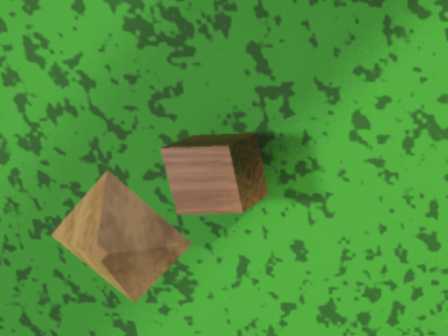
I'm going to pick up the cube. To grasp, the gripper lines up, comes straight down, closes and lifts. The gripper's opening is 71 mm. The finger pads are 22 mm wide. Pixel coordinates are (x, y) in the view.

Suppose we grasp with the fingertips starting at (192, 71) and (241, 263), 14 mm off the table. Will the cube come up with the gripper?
Yes.
